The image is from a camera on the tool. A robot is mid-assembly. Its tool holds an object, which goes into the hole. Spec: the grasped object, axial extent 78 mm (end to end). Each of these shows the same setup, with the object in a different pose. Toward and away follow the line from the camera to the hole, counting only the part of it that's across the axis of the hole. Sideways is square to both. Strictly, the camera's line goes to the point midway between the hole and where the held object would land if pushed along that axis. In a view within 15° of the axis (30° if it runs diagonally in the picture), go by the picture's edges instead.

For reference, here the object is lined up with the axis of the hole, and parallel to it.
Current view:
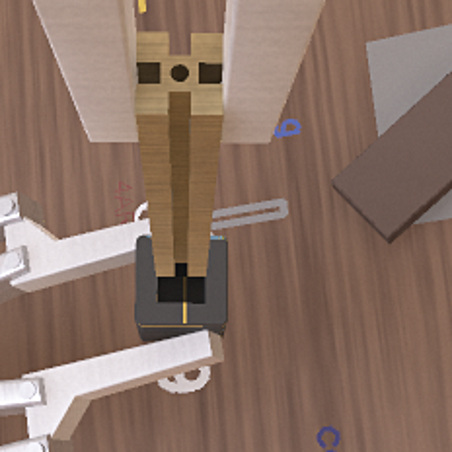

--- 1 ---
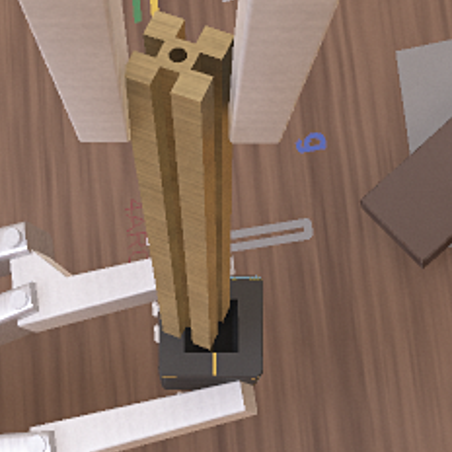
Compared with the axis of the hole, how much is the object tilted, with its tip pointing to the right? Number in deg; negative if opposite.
+2
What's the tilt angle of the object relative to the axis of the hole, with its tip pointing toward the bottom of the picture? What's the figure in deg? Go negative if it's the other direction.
+12
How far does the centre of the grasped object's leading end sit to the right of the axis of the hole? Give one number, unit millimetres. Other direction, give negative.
-3
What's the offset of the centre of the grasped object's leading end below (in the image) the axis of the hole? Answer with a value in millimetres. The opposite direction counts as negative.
-1
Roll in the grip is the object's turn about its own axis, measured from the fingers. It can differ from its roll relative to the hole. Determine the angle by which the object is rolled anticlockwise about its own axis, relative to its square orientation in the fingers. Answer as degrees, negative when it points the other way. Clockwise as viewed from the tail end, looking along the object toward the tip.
-23
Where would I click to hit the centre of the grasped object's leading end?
(196, 318)
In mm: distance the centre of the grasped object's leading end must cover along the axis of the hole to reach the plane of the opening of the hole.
Unclear when looking along the axis: probably 1 to 20 mm. A look from the side would settle it.

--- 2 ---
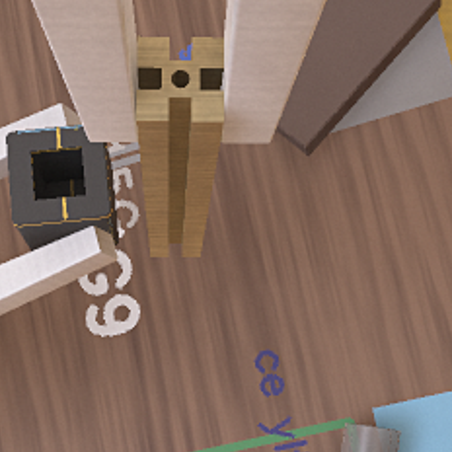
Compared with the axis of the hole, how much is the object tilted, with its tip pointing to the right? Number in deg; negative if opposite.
0
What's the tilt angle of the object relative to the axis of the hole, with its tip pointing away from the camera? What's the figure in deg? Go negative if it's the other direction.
+4
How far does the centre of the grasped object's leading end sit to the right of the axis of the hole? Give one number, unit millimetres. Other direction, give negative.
+21
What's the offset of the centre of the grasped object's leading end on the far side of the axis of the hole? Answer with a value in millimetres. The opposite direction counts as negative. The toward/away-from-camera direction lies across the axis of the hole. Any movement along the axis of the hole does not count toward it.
-21
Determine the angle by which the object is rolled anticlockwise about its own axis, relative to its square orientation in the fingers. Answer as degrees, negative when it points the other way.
0
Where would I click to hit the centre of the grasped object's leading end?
(175, 232)
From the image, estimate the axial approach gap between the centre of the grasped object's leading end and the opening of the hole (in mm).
7 mm

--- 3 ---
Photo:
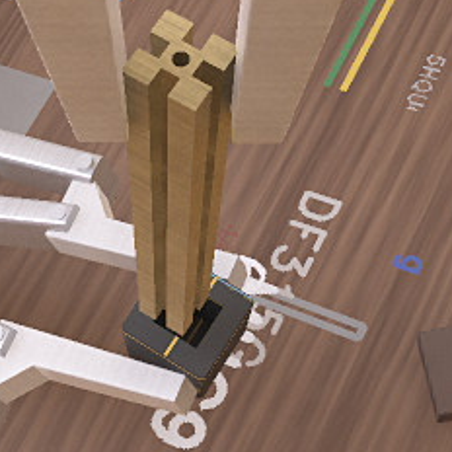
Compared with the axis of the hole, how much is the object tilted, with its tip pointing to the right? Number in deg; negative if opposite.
0
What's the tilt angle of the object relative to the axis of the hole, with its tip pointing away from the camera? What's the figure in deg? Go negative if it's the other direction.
-5
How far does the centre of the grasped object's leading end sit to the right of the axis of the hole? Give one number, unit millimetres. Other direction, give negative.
-3
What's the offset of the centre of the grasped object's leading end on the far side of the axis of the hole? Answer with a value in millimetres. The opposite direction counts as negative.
-1
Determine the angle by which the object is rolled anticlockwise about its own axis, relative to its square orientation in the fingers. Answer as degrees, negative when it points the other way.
-31
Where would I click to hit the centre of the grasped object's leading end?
(174, 303)
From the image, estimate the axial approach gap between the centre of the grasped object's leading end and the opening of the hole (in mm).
11 mm

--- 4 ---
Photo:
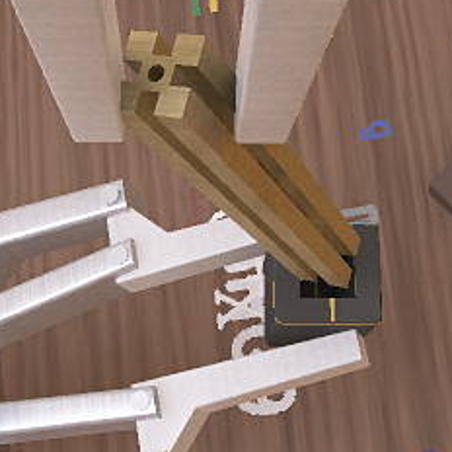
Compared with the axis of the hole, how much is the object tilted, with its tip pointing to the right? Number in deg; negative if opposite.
+21
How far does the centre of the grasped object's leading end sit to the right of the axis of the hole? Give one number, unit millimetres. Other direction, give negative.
-1
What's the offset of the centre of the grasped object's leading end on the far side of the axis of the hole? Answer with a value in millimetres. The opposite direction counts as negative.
+1
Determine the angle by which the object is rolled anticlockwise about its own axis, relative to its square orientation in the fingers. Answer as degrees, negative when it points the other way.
-17
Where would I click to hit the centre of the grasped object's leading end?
(329, 258)
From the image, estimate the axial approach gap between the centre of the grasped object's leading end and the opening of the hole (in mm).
3 mm

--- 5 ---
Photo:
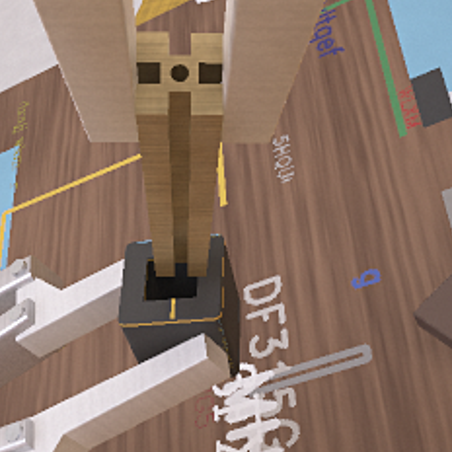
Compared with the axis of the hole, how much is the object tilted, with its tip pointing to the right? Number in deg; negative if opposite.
-4
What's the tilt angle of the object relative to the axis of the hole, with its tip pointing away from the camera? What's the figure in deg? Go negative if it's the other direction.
+26
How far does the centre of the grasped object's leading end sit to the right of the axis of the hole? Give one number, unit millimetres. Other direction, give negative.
+4
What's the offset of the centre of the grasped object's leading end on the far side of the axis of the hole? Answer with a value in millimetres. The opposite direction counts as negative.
+3
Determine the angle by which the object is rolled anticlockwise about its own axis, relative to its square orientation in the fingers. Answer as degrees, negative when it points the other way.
0
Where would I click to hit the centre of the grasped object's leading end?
(181, 252)
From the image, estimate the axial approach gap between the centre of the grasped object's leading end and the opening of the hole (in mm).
3 mm

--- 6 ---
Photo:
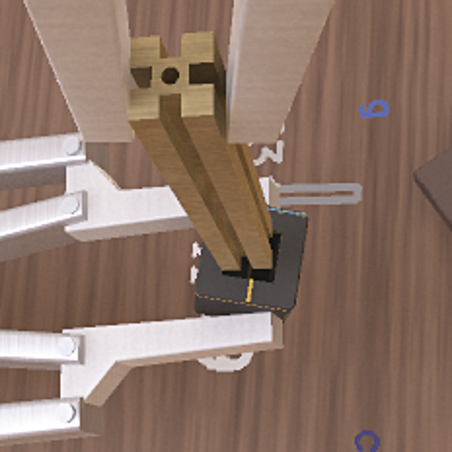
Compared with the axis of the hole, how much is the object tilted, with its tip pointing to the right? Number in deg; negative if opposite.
+10
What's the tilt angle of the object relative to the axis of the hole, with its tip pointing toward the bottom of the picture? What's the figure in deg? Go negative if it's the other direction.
+1
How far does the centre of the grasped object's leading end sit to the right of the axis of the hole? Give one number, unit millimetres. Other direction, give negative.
-1
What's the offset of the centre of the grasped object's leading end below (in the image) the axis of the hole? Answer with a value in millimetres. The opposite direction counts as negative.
0
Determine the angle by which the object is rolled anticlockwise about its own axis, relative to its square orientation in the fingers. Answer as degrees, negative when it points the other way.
0
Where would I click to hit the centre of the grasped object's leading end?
(246, 245)
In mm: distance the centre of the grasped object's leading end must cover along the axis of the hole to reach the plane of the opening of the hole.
Unclear when looking along the axis: probably 3 to 23 mm. A look from the side would settle it.

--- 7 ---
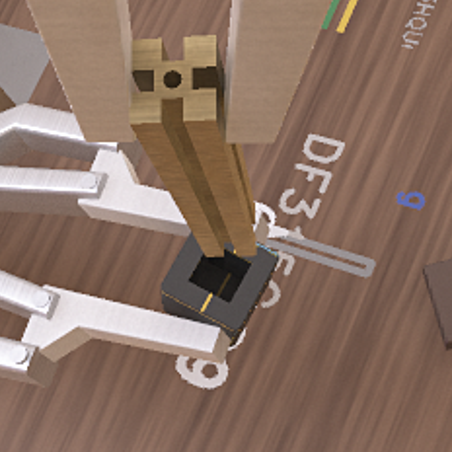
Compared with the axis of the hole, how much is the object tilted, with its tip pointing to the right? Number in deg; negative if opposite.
+8
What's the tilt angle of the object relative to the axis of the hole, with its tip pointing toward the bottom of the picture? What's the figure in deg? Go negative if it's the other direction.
-3
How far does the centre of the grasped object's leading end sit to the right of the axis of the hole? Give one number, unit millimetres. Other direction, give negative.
+1
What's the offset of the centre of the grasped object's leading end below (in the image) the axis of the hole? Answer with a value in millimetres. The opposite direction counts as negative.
-2
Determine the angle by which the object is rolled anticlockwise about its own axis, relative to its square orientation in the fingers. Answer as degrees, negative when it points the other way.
0
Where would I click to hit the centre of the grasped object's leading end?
(230, 231)
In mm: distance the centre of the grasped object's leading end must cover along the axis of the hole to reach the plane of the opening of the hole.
Unclear when looking along the axis: probably 23 to 44 mm. A look from the side would settle it.
